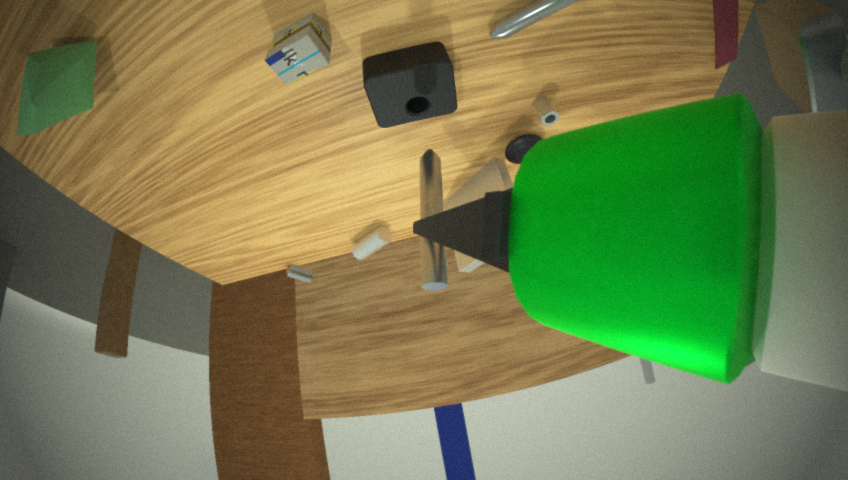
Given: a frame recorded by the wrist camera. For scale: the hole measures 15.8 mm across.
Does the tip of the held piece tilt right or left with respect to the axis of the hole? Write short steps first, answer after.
Tip at [429, 151]
50 mm back along its center line: [432, 214]
If it were straight, that would be at [444, 213]
The difference has a component of 12.0 px left
At about 1.69 px/mm, that's 12.0 / 1.69 = 7.1 mm
Its tail end leans asin(7.1 / 50) = 8° that way, so its tip points right
Answer: Right
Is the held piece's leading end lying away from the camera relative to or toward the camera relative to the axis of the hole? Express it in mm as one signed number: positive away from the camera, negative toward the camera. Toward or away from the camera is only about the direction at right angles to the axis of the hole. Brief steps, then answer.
Tip at [429, 151], hole at [417, 106]
Gap along the axis ≈ 33.3 mm
Pushed straight in, it lands at [422, 119]
Its miss has a component of 13.2 px away from the camera
Scale that way ≈ 1.01 px/mm
Offset = 13.2 / 1.01 = 13.1 mm
Answer: +13.1
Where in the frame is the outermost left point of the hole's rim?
[407, 109]
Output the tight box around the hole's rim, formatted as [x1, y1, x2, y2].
[406, 98, 428, 114]
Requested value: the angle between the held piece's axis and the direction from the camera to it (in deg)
48°
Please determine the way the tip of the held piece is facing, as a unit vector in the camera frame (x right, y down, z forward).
[-0.02, -0.90, 0.44]
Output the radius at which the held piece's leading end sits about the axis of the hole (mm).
13.0 mm
